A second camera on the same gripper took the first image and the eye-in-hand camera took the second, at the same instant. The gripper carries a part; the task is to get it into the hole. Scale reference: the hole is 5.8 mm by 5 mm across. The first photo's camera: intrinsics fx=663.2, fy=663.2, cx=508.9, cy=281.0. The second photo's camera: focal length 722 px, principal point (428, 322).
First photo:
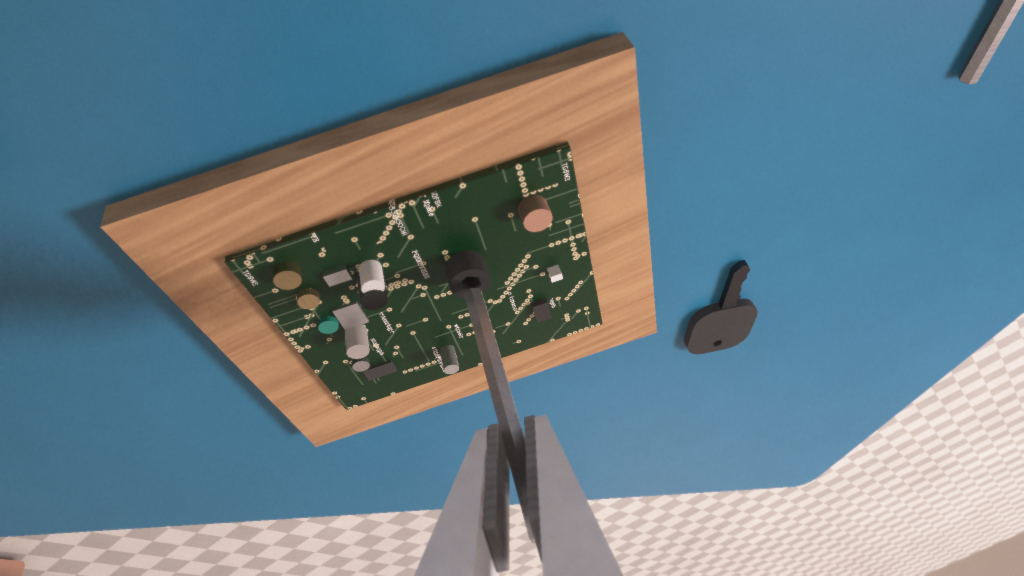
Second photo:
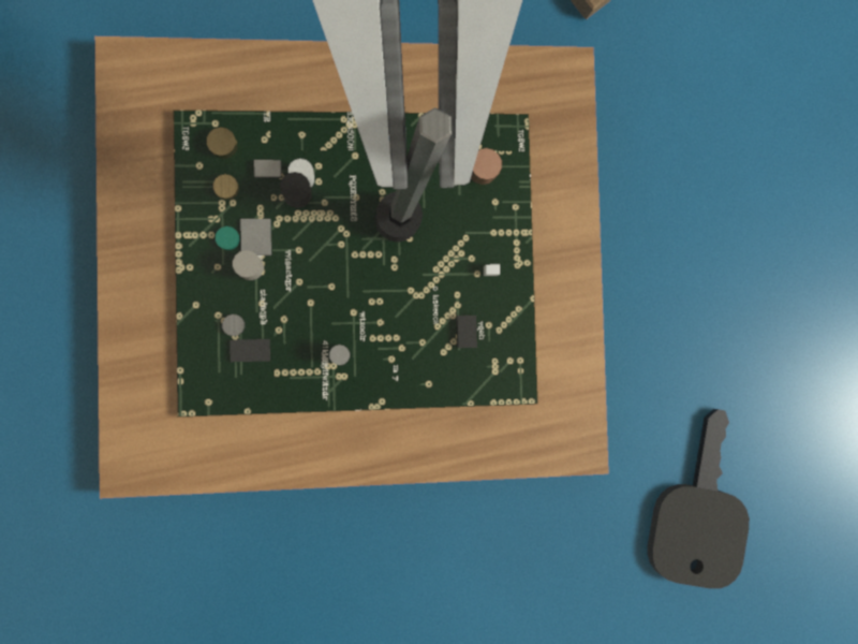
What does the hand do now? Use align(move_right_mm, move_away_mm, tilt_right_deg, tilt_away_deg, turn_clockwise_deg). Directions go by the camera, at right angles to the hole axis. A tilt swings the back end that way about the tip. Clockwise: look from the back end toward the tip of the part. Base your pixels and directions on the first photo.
align(-0.1, 0.0, 0, 0, 0)
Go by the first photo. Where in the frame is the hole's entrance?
(470, 284)
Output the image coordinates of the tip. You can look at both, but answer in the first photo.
(472, 293)
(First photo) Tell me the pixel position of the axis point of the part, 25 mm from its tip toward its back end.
(493, 367)
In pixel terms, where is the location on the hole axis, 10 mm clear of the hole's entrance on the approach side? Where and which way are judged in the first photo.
(477, 311)
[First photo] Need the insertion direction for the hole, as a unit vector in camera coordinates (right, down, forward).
[-0.24, -0.71, 0.66]
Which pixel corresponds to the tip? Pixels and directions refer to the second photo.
(400, 211)
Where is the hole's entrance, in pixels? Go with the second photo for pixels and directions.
(399, 214)
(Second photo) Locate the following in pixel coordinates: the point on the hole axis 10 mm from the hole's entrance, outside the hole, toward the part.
(402, 206)
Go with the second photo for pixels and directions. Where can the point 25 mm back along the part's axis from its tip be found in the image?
(410, 189)
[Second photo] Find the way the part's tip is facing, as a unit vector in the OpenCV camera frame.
[-0.11, 0.04, 0.99]
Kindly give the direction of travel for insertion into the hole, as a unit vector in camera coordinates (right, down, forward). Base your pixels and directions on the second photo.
[-0.11, 0.04, 0.99]
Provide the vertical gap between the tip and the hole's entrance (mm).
3.4
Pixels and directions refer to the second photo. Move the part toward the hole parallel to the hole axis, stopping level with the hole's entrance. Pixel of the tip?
(399, 214)
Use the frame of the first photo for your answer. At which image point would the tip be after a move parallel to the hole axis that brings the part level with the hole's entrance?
(470, 284)
